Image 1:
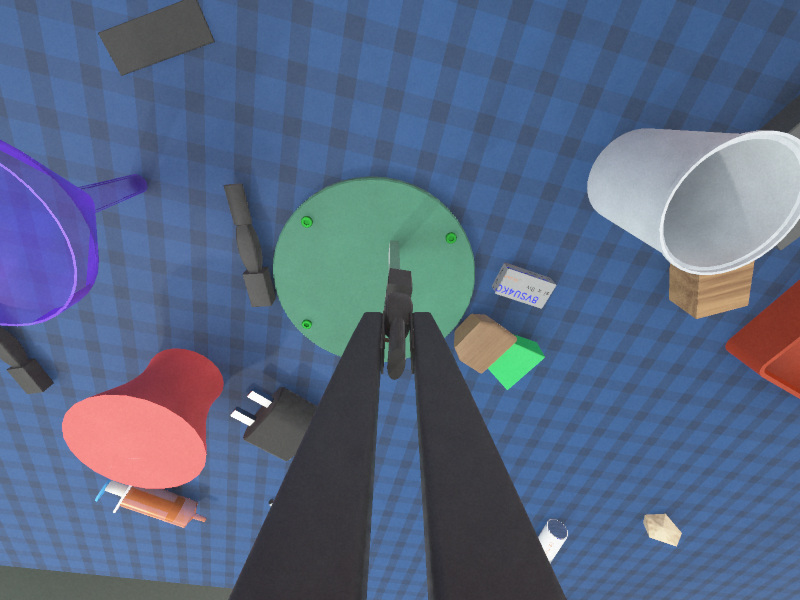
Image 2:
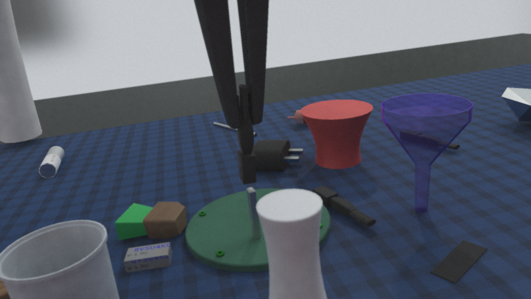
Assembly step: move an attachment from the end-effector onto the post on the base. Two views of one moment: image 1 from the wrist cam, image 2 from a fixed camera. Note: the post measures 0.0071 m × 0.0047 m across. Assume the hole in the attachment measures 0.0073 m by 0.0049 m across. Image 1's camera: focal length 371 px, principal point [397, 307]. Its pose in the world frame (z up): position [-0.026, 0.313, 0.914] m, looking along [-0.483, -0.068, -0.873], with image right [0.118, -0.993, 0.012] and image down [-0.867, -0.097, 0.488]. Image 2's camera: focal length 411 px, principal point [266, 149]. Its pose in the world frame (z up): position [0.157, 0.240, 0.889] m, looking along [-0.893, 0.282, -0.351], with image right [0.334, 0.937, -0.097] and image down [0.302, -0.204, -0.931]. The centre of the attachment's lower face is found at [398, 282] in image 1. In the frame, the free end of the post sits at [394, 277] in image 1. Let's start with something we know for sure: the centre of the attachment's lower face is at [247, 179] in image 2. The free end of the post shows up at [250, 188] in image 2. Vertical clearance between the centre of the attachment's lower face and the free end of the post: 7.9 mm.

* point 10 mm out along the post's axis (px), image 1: [394, 287]
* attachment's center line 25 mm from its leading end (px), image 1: [397, 304]
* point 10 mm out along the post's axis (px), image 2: [249, 175]
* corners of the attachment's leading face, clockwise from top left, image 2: [239, 176], [251, 174], [256, 182], [243, 185]
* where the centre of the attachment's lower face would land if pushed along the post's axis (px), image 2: [249, 189]
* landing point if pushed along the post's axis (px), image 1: [398, 274]
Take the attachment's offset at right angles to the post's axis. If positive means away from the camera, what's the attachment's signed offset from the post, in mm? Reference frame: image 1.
-1.1 mm
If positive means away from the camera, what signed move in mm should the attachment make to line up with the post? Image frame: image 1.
+1.1 mm
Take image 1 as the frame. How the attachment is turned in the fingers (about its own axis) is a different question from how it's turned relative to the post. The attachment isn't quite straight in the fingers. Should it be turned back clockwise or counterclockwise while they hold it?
It should be turned back counterclockwise, 9 degrees.
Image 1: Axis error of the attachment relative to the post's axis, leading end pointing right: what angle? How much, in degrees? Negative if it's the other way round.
1
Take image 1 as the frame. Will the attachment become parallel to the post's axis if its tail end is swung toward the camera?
no
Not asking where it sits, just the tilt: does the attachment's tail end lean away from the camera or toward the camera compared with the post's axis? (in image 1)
toward
